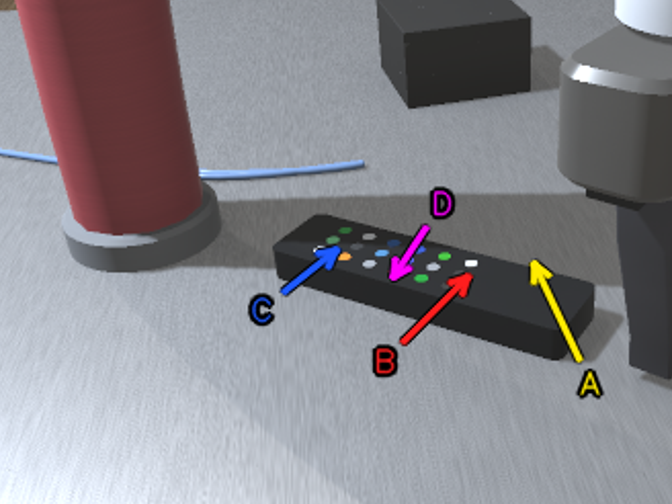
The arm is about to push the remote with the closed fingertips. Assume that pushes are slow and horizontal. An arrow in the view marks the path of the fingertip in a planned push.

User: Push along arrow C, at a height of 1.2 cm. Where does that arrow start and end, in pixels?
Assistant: From [284, 291] to [336, 250]

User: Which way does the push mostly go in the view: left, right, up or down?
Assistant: right

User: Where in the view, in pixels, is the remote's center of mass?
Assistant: [427, 280]

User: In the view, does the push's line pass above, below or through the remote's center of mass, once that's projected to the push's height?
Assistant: Above it

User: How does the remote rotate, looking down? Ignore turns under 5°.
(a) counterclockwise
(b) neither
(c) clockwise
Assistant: c
